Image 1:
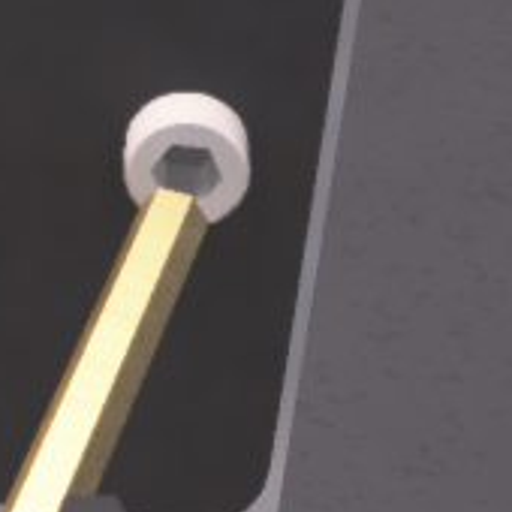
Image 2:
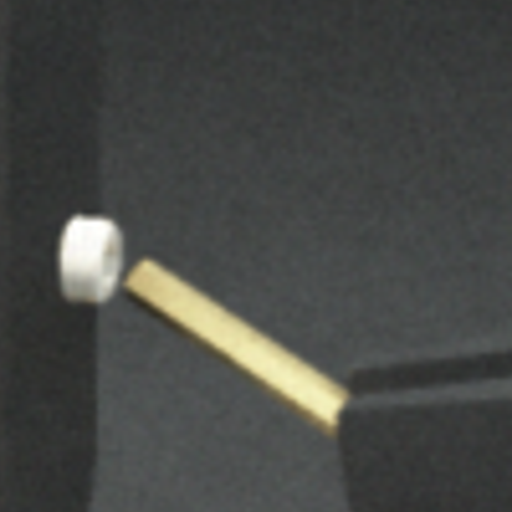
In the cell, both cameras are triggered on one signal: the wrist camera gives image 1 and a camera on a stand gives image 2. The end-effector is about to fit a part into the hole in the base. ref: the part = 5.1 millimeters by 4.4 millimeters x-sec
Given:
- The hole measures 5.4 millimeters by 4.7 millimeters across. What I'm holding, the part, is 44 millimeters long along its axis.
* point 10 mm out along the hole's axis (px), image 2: (194, 271)
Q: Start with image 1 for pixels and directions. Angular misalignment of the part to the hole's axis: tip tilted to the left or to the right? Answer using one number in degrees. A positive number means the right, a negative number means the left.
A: +18
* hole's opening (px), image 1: (186, 174)
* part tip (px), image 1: (176, 209)
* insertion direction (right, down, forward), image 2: [-0.96, -0.10, 0.25]
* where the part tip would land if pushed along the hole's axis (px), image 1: (177, 189)
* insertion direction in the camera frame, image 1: [0.13, -0.36, 0.92]
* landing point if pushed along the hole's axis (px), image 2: (108, 274)
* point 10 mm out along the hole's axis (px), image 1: (186, 240)
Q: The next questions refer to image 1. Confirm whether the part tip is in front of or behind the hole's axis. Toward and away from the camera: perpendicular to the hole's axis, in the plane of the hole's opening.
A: behind
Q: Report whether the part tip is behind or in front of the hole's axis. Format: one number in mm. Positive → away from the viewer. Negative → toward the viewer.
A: +1.2
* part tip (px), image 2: (134, 277)
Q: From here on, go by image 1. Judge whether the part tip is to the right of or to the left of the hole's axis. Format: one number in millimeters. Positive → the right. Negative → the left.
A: -0.7
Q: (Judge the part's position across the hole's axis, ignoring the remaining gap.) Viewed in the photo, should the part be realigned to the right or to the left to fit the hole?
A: Right
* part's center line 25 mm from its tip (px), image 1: (54, 487)
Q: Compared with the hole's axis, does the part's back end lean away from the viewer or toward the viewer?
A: away
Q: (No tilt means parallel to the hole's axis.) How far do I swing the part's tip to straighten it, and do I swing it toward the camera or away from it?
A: 21°, away from the camera
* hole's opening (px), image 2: (110, 262)
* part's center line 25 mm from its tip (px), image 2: (308, 394)
